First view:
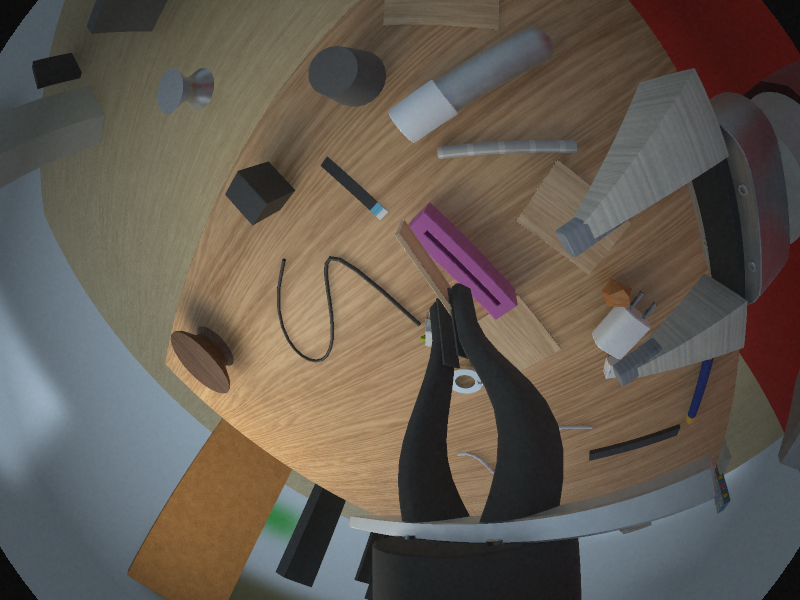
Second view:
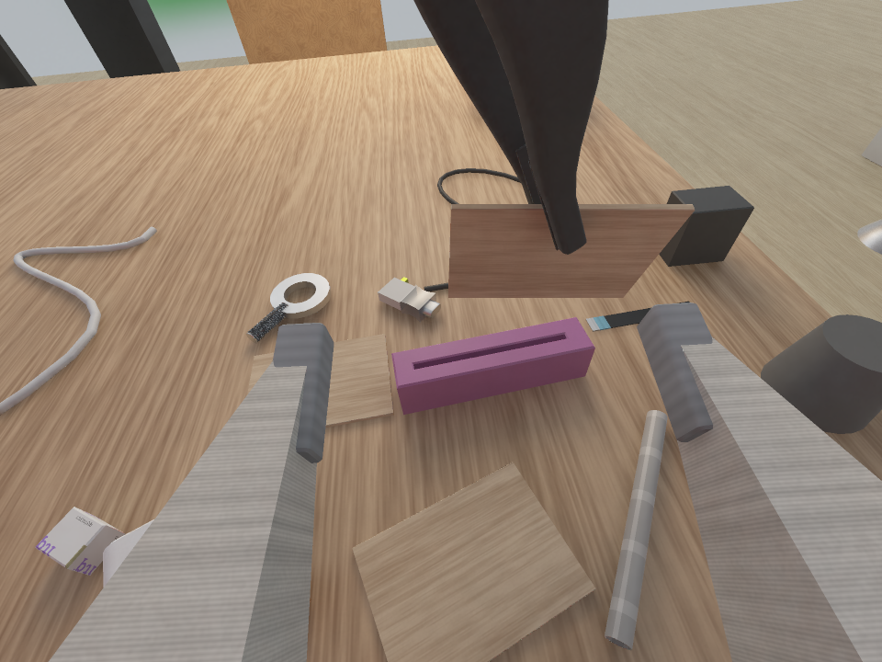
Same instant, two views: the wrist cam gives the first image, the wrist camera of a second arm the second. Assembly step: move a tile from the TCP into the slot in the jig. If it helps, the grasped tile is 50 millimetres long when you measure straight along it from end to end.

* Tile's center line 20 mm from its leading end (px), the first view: (442, 284)
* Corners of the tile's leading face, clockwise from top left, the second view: (450, 293), (619, 293), (620, 298), (450, 298)
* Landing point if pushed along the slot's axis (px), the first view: (444, 252)
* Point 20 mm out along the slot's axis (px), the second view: (492, 319)

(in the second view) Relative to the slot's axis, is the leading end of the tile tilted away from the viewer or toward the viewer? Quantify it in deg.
16° away
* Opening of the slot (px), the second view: (491, 350)
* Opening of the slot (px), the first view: (465, 270)
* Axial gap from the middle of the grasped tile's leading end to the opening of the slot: 28 mm
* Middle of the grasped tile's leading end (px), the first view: (439, 273)

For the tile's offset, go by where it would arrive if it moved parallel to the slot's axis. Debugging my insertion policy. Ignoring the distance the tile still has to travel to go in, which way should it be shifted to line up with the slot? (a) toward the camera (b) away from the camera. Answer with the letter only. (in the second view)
a

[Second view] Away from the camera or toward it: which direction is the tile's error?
Away from the camera.
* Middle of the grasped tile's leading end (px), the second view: (535, 295)
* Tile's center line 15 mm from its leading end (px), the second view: (544, 274)

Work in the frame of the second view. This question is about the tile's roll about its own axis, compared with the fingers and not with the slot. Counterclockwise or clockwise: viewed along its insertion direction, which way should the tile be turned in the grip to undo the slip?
It should be turned counterclockwise in the grip.

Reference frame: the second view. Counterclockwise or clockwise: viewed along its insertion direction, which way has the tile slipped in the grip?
It has slipped clockwise in the grip.

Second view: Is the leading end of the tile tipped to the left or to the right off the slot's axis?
Left
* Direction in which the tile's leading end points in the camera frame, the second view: [0.00, 0.43, 0.90]
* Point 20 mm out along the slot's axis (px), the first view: (463, 285)
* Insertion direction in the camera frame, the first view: [0.24, -0.54, 0.80]
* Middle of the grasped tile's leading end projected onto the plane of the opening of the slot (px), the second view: (528, 341)

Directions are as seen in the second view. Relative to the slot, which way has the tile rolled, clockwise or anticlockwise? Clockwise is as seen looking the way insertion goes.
Clockwise

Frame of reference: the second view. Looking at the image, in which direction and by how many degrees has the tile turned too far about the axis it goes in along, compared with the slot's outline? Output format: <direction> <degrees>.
clockwise 12

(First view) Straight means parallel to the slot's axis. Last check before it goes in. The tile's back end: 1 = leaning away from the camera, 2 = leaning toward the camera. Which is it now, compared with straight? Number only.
2

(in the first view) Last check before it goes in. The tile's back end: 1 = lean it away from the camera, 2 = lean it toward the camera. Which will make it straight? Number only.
1
